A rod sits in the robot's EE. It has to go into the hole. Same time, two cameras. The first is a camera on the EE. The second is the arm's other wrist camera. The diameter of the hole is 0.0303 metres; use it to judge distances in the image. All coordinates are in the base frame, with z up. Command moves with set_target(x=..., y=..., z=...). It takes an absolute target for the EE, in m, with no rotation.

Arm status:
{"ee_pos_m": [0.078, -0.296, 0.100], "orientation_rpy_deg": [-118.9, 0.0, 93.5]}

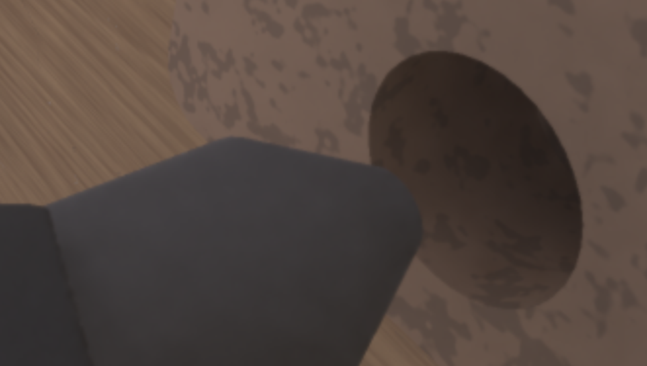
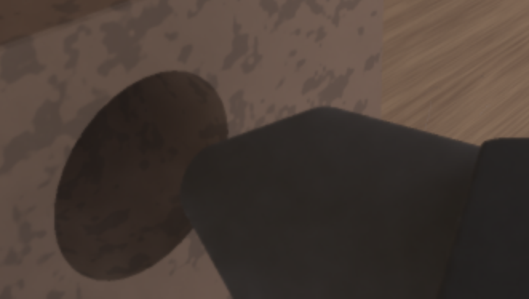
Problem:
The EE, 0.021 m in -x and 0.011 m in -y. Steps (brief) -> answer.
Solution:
Now at [0.078, -0.296, 0.100]
Move by [-0.021, -0.011, 0.000]
x: 0.078 - 0.021 = 0.057
y: -0.296 - 0.011 = -0.307
z: 0.100 + 0.000 = 0.100
=> set_target(x=0.057, y=-0.307, z=0.100)
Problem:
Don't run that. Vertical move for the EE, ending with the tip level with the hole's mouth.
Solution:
set_target(x=0.078, y=-0.296, z=0.090)
